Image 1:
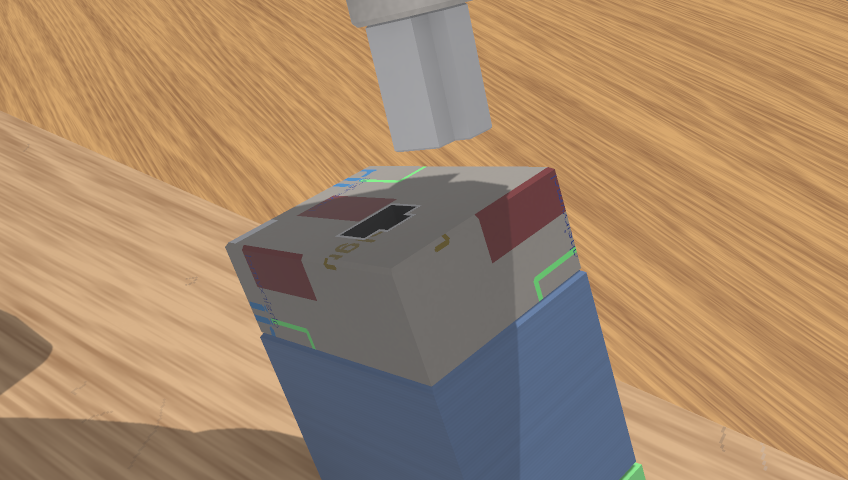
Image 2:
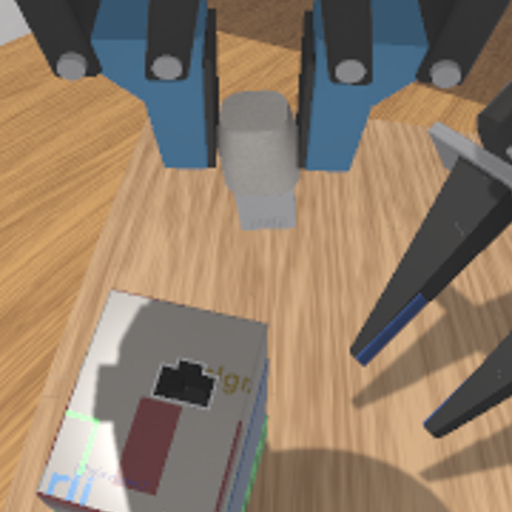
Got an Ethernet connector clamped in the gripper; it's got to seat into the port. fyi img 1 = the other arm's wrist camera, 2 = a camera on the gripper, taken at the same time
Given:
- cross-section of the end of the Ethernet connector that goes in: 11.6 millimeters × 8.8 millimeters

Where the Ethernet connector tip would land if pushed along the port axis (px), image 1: x=485, y=269

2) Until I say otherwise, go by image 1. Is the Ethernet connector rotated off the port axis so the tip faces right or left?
Left

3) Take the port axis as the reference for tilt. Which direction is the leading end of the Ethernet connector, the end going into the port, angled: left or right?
left
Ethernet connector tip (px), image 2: x=269, y=217
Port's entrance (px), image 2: x=184, y=386
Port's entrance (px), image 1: x=378, y=220
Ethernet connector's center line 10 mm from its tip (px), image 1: x=426, y=56

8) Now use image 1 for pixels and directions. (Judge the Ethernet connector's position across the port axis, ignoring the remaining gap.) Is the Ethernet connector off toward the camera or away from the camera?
toward the camera

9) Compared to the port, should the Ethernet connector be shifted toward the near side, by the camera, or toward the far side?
Toward the far side, 34.1 mm.

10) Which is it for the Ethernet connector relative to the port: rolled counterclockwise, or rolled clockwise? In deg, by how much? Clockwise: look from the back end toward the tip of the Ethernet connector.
13° counterclockwise
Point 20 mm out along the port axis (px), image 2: x=176, y=346
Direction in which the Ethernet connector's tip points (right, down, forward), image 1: [0.22, 0.94, 0.27]
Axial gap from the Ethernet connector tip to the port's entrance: 18.3 mm
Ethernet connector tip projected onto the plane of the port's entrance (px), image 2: x=267, y=262

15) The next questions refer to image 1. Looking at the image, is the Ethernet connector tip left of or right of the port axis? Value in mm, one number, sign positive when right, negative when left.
12.6

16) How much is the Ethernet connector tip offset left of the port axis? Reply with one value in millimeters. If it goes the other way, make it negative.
-12.6

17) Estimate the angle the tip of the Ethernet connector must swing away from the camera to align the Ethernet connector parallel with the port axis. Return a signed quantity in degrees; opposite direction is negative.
4

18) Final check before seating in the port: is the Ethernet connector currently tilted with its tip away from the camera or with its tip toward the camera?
It is tilted with its tip 4° toward the camera.
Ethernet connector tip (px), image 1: x=444, y=137
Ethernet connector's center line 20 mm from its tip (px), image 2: x=260, y=155
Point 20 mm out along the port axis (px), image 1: x=339, y=109

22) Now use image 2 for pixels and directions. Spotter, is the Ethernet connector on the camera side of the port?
No

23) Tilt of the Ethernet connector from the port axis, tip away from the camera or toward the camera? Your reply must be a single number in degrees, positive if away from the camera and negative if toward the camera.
-2

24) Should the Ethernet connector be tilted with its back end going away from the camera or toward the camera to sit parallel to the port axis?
Toward

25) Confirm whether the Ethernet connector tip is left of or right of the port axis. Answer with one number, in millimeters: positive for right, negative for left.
20.2

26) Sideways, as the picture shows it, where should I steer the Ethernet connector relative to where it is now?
Further left
